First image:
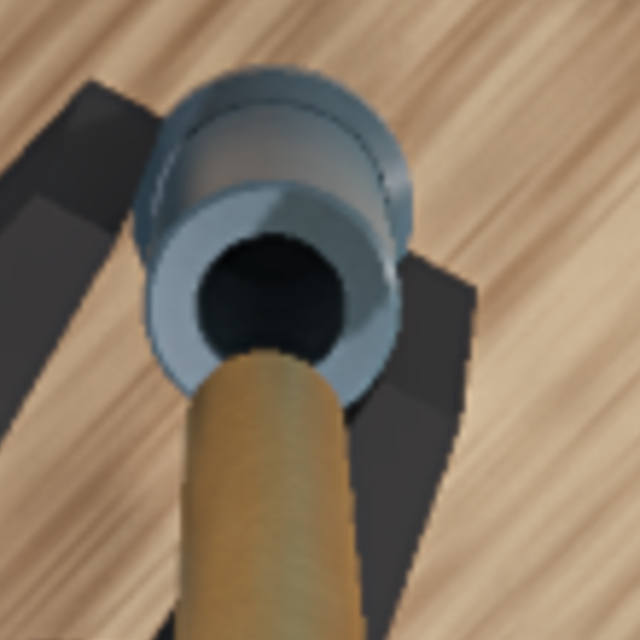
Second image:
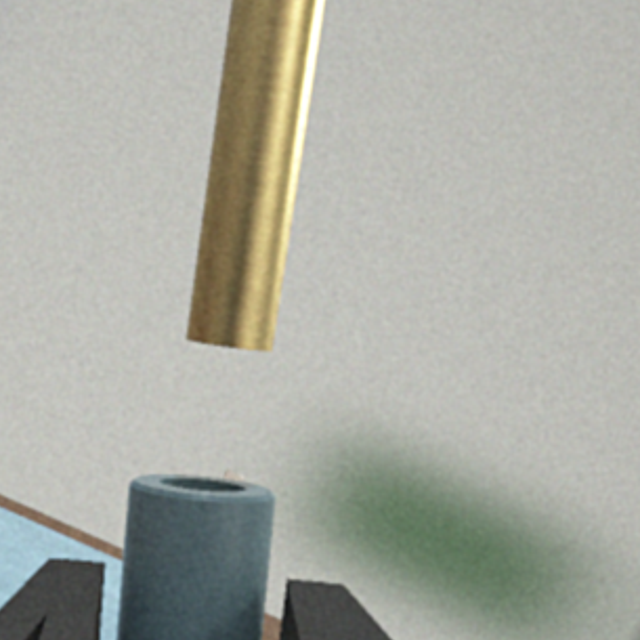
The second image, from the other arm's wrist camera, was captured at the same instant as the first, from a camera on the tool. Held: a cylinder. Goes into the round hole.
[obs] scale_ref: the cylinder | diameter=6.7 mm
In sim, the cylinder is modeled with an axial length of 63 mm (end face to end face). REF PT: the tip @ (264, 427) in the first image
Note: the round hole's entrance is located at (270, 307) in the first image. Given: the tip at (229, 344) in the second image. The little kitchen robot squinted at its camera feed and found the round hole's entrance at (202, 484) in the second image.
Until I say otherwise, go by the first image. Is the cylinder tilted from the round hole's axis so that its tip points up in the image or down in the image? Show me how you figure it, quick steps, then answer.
Tip at (264, 427)
20 mm back along its center line: (268, 625)
If it were straight, that would be at (262, 586)
The difference has a component of 39.6 px down in the image
At about 26.67 px/mm, that's 39.6 / 26.67 = 1.5 mm
Its back end leans asin(1.5 / 20) = 4° that way, so its tip points up in the image
Answer: Up
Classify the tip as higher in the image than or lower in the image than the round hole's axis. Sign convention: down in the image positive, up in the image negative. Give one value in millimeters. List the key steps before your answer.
Tip at (264, 427), round hole at (270, 307)
Gap along the axis ≈ 11.2 mm
Pushed straight in, it lands at (265, 358)
Its miss has a component of 50.7 px down in the image
Scale that way ≈ 21.39 px/mm
Offset = 50.7 / 21.39 = 2.4 mm
Answer: 2.4
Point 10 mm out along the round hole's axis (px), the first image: (270, 365)
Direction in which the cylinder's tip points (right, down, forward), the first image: [0.06, -0.30, 0.95]
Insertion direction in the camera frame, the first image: [0.07, -0.22, 0.97]
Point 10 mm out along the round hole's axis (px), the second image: (214, 358)
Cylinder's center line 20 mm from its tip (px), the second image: (267, 73)
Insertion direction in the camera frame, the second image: [-0.08, 0.99, 0.10]
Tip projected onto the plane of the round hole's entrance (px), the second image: (215, 489)
